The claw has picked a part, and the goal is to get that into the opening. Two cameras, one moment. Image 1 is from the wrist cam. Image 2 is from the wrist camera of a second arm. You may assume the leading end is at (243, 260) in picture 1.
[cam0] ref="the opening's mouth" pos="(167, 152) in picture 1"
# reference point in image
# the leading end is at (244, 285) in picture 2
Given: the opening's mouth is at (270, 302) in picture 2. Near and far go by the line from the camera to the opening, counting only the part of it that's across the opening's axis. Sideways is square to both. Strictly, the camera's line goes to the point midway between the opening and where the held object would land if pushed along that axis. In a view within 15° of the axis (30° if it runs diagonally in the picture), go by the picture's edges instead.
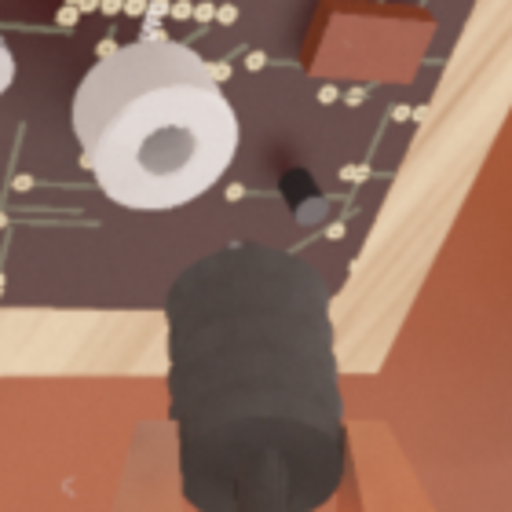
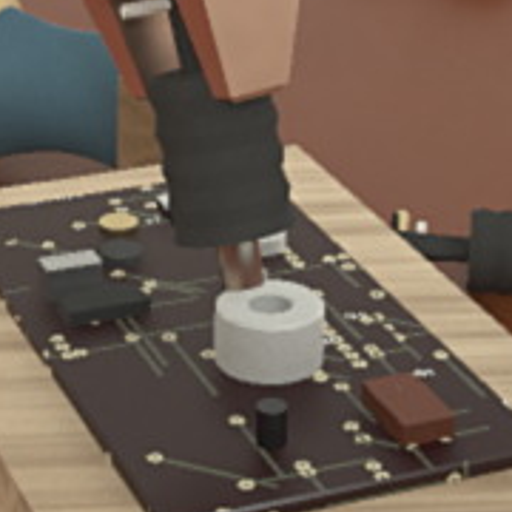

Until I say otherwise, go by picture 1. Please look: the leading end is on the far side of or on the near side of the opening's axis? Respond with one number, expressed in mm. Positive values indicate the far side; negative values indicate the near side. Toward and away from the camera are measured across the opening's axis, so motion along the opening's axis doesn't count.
9.3
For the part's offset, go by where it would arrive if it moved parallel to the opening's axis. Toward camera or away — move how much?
9.3 mm toward the camera.
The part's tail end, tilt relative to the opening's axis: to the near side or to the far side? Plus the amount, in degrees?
Near side, 7°
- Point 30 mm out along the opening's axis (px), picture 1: (292, 394)
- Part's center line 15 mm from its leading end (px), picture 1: (252, 383)
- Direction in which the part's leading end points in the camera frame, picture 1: [0.00, -0.75, 0.67]
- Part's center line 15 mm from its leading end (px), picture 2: (221, 155)
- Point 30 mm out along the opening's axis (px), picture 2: (275, 61)
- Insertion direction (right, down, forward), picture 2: [0.00, 0.92, 0.38]
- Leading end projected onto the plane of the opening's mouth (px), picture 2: (243, 337)
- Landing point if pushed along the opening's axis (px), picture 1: (218, 213)
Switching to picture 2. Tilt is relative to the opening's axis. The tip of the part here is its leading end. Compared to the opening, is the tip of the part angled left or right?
Right.
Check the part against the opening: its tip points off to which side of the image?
Right
